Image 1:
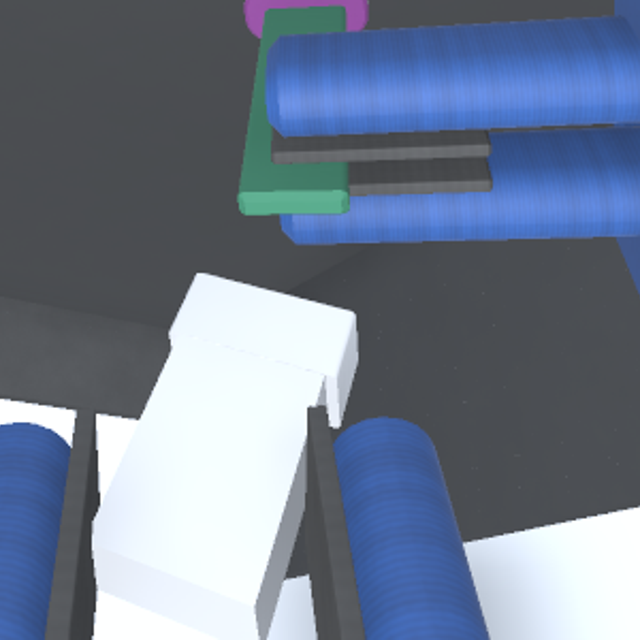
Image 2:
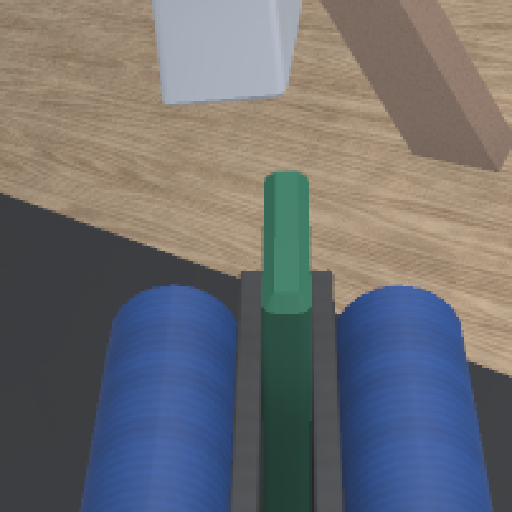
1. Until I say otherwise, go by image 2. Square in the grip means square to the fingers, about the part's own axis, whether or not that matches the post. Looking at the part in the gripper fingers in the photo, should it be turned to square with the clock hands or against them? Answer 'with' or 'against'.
with
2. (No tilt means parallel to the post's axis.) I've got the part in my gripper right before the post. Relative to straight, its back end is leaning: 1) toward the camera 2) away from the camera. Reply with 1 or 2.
2
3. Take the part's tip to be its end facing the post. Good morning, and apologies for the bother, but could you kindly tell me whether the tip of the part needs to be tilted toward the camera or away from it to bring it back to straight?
Away
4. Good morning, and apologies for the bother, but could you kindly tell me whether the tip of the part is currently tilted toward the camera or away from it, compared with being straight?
Toward
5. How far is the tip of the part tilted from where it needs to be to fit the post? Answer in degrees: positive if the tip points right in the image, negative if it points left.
+6°
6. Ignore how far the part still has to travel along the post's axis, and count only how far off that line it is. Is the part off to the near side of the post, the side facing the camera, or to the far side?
far
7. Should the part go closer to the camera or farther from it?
Closer
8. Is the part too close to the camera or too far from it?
Too far
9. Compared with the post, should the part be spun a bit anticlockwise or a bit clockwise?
anticlockwise
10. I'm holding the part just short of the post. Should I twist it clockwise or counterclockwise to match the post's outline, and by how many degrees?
Counterclockwise, 3 degrees.
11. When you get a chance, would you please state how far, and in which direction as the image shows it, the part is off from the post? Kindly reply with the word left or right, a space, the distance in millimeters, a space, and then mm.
left 3.4 mm
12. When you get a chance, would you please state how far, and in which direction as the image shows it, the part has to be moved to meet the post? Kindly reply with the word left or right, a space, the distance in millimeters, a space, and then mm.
right 3.4 mm
